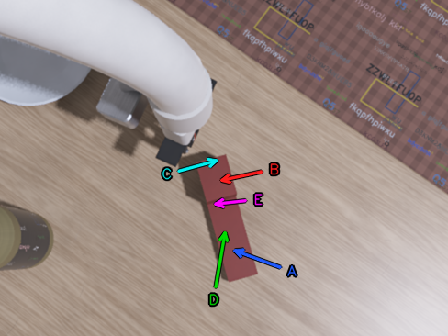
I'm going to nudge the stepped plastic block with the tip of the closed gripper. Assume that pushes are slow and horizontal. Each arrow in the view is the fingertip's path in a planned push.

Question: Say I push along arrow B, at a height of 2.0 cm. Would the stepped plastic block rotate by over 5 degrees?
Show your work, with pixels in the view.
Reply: The push goes from [261, 171] to [222, 180].
In the view, it goes mostly left.
The center of mass is at [222, 204].
The push's line passes above the center of mass.
Pushing left, above the center of mass, turns it counterclockwise.
Answer: Yes
